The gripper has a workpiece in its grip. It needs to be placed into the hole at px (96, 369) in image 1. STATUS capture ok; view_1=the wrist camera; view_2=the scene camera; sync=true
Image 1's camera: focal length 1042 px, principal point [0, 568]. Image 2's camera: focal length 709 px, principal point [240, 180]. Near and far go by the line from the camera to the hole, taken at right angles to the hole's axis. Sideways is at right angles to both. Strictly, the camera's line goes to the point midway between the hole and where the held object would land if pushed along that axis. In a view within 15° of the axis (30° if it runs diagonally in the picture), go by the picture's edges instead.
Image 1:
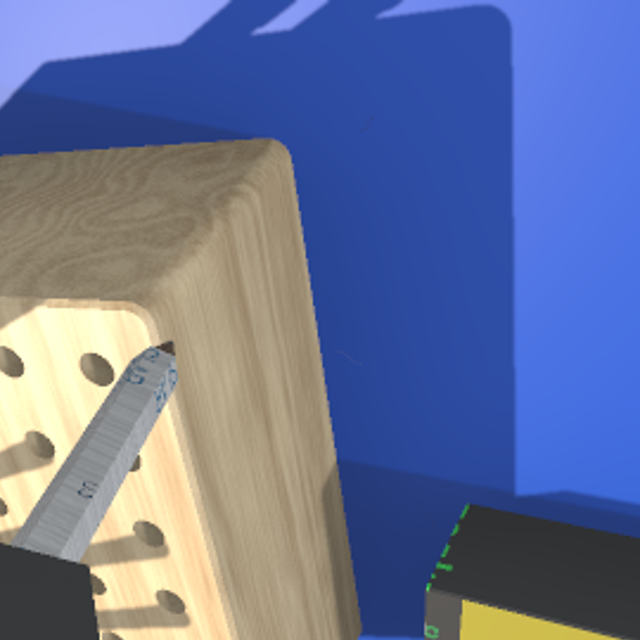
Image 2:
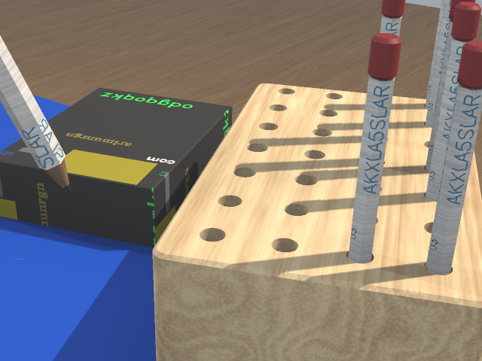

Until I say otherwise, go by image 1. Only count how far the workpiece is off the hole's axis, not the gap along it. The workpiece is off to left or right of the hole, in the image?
Right

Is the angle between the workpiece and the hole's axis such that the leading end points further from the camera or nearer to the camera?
further

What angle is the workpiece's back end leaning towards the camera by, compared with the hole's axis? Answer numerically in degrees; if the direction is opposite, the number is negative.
+20

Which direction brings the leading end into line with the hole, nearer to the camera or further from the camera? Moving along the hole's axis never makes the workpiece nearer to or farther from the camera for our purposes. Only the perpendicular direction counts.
further

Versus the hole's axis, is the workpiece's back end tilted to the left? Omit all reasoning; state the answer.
no
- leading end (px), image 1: [171, 342]
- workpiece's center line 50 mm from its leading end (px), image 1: [73, 505]
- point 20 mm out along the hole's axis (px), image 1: [44, 432]
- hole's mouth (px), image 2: [212, 234]
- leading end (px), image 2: [69, 192]
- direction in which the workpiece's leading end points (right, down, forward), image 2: [0.30, 0.78, 0.56]
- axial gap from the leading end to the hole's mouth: 2.18 cm
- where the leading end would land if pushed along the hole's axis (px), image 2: [75, 259]
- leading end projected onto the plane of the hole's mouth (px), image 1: [232, 265]

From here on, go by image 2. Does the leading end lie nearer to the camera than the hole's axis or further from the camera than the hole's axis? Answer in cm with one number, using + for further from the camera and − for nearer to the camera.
-0.99

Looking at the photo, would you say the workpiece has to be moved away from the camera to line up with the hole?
Yes

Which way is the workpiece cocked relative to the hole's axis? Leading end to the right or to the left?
right

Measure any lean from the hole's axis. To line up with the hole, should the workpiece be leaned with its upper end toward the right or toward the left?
Its upper end should be leaned toward the right.
